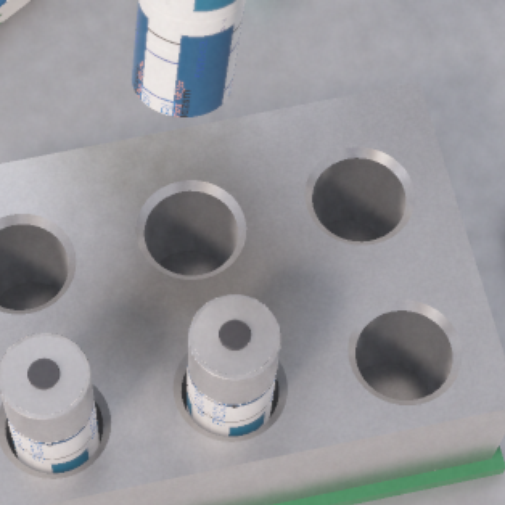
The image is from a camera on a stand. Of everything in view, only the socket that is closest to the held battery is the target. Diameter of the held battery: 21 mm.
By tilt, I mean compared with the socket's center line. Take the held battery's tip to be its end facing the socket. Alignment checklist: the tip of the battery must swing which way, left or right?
right

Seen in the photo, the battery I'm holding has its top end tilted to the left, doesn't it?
No

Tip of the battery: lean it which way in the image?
Right

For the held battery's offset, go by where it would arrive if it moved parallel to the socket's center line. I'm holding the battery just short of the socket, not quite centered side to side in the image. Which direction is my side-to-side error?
Leftward.

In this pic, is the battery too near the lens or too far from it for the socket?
Too near

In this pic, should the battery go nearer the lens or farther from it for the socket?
Farther

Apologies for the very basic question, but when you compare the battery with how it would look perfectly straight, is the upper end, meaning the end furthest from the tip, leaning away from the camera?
Yes

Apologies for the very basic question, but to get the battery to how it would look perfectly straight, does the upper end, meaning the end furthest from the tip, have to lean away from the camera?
No
